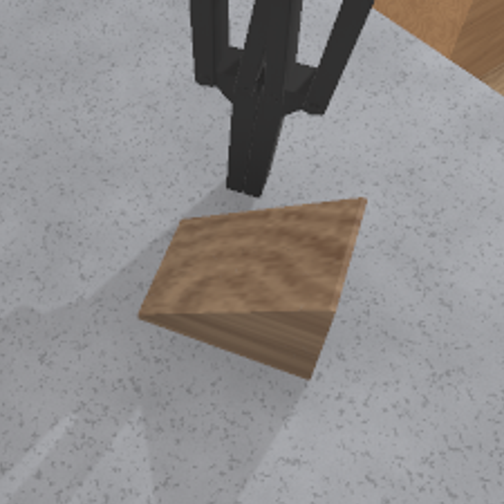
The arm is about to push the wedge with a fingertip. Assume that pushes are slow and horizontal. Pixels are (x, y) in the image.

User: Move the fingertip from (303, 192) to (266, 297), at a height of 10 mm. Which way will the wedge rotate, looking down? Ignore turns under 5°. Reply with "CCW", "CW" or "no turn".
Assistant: no turn
